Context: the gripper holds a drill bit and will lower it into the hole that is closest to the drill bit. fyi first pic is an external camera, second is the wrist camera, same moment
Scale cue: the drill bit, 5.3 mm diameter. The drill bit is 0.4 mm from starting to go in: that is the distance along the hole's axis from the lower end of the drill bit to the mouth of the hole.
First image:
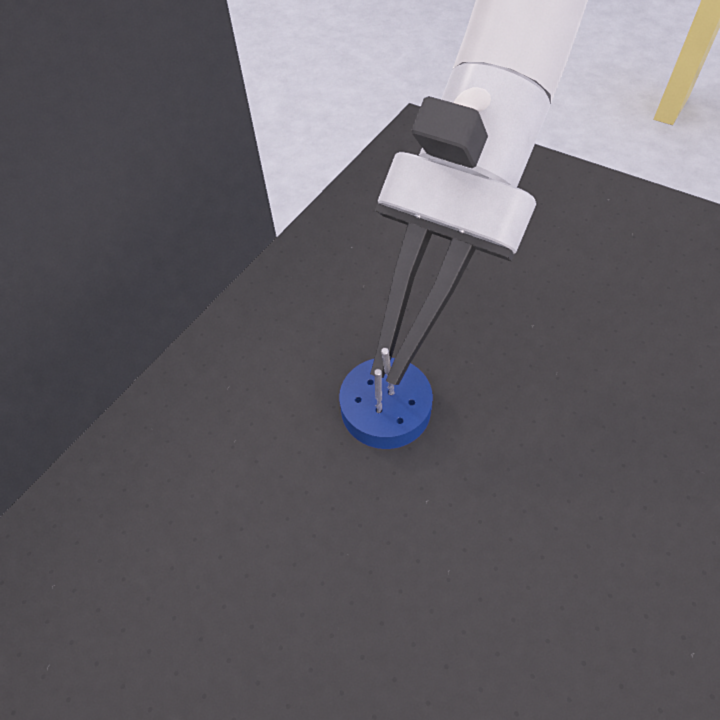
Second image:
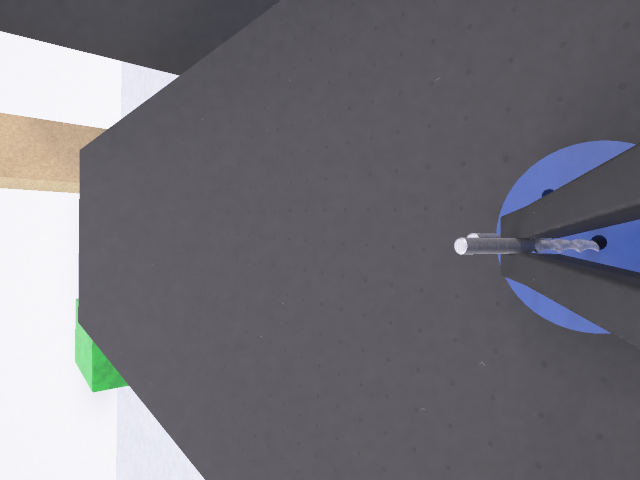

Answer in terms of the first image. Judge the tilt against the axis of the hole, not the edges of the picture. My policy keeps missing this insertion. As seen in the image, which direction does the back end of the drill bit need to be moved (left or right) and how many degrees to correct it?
Right, 4 degrees
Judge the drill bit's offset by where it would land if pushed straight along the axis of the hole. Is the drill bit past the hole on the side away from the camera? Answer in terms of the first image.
No
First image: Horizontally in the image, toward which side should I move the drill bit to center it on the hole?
The left.
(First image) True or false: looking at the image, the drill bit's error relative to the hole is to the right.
True
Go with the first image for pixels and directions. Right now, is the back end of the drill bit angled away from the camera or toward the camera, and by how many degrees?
Toward the camera, 7 degrees
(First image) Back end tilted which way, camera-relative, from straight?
Toward the camera.
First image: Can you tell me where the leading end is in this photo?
[391, 393]
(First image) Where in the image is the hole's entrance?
[390, 392]
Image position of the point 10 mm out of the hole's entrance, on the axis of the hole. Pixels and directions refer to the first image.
[390, 385]
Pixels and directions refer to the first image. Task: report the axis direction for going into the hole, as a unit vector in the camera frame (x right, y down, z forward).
[0.04, 0.57, 0.82]
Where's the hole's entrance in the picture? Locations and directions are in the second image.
[598, 242]
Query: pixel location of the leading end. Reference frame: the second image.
[594, 245]
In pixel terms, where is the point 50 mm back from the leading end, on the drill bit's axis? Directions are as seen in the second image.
[513, 245]
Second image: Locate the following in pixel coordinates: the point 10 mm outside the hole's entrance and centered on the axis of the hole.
[588, 242]
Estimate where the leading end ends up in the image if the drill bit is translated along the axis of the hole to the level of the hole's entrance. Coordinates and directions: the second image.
[595, 245]
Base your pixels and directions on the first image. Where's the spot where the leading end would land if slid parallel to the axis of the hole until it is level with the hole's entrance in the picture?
[391, 393]
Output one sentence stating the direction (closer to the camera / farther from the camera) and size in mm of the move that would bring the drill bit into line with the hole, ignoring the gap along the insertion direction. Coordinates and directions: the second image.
Move it 1 mm closer to the camera.
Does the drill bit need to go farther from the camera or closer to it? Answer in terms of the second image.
Closer to the camera, by 1 mm.
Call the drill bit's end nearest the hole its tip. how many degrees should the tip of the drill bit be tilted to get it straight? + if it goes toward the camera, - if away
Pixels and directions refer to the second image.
-8°
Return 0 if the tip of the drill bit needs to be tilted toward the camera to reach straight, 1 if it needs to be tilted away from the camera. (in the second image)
1
